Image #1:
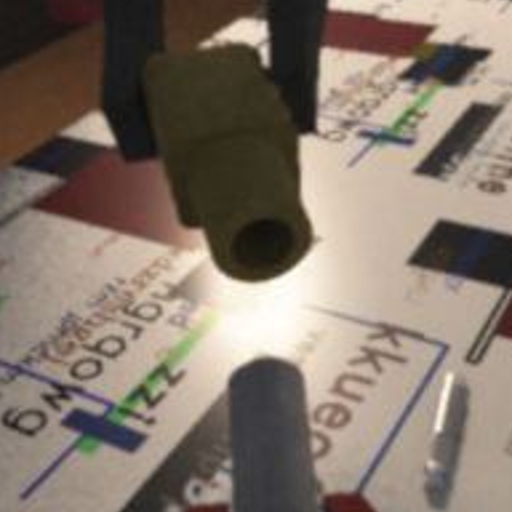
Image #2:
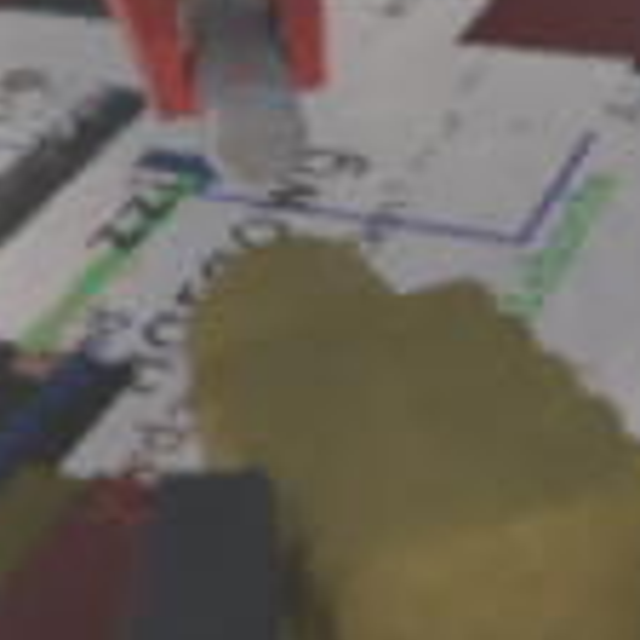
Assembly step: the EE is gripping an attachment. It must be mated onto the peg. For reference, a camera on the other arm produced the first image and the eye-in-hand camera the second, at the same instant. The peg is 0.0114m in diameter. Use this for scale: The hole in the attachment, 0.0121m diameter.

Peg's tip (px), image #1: (265, 373)
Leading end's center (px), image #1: (263, 244)
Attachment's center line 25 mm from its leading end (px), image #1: (232, 164)
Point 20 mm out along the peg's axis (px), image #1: (257, 274)
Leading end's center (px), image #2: (287, 335)
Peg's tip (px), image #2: (256, 140)
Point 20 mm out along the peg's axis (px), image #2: (272, 199)
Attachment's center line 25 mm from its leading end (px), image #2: (380, 459)
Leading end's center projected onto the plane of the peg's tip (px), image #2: (257, 212)
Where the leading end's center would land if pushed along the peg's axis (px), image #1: (276, 402)
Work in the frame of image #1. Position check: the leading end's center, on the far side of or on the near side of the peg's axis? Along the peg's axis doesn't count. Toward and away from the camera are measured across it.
Far side
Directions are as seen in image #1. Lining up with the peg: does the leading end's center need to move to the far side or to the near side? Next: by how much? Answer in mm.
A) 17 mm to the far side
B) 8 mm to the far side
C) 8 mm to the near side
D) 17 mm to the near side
C
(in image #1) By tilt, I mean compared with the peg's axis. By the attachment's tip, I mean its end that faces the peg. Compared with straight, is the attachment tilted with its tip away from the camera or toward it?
It's tilted with its tip toward the camera.
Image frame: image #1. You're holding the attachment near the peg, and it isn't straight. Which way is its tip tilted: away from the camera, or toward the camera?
toward
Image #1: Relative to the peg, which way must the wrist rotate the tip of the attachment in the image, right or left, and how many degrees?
Left, 11.0 degrees
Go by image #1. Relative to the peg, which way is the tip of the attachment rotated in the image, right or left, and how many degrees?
Right, 11.0 degrees
